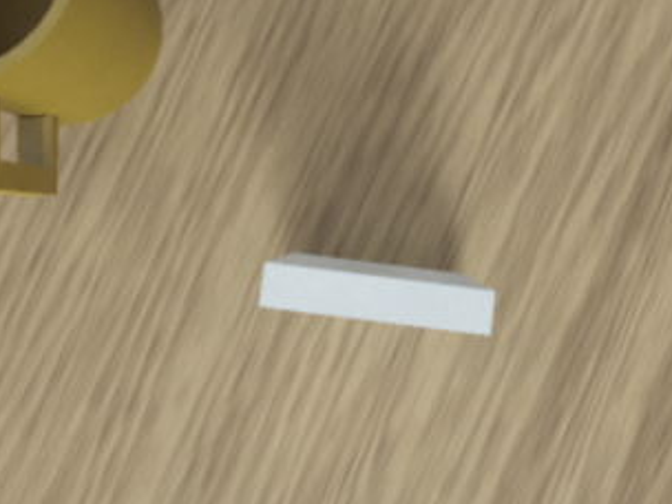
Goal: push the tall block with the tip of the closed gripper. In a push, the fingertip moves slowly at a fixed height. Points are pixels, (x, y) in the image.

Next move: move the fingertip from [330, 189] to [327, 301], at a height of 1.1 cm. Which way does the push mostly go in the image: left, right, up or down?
down

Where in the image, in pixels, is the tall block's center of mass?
[377, 287]

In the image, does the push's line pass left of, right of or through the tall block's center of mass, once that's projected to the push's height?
Left of it

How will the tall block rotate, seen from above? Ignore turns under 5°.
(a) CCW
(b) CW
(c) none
a
